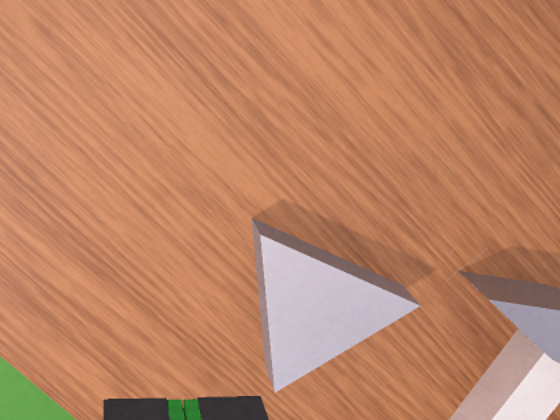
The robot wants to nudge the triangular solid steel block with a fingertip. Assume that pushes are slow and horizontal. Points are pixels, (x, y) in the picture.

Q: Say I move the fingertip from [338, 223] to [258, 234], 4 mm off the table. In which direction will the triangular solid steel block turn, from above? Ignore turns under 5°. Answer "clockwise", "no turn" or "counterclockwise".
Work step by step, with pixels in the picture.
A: In the picture, it goes mostly left.
The center of mass is at [312, 302]. Projected to the push's height, it's at [309, 297].
The push's line passes above the center of mass.
Pushing left, above the center of mass, turns it counterclockwise.
Answer: counterclockwise
